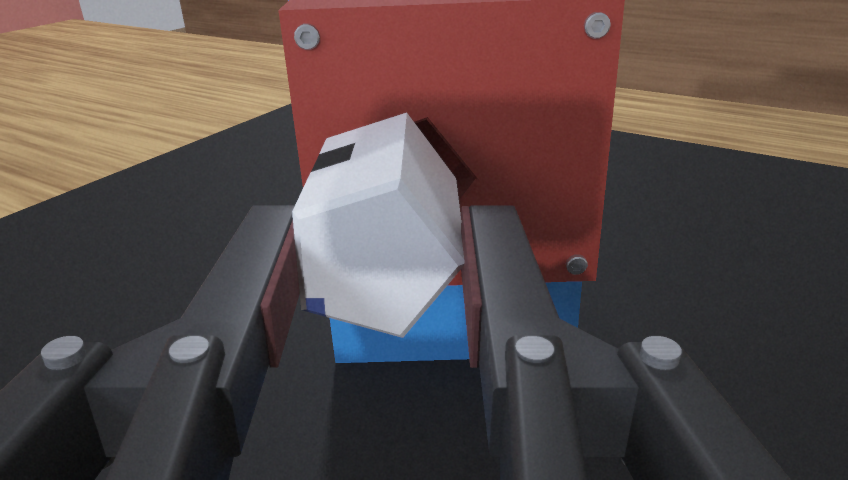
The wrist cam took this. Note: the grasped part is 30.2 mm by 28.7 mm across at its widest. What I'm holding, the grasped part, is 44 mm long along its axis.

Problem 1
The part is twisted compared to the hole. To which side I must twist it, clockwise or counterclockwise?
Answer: Counterclockwise
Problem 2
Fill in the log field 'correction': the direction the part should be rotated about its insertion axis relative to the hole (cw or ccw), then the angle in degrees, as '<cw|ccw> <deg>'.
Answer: ccw 2
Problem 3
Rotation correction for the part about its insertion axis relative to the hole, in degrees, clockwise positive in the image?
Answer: -2
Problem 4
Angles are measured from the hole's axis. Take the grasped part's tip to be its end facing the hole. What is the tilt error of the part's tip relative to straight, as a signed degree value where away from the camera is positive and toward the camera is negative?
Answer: +4°
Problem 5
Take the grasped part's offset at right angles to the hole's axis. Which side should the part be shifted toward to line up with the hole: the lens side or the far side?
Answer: the far side
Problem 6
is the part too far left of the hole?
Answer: yes
